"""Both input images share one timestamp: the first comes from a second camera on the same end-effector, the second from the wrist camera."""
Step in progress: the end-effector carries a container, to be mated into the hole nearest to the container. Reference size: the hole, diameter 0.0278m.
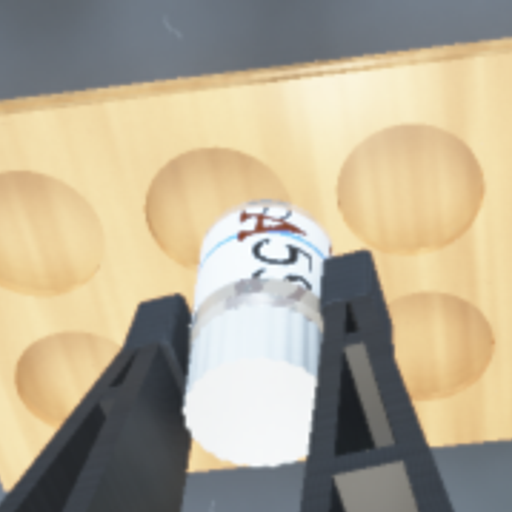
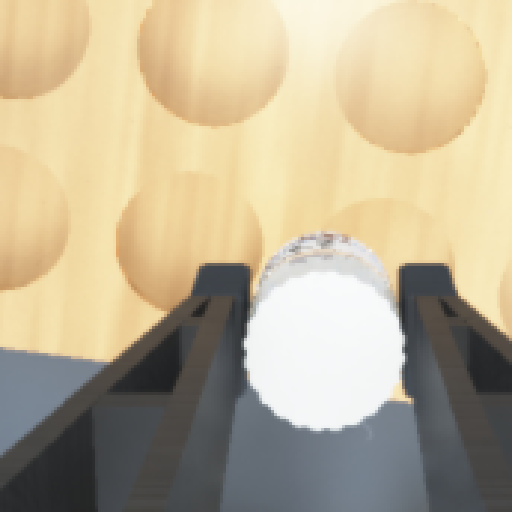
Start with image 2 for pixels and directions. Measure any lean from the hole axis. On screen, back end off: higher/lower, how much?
Higher, 5°

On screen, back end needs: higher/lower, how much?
Lower, 5°

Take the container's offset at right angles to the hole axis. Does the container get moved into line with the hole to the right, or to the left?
right

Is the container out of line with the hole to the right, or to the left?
left
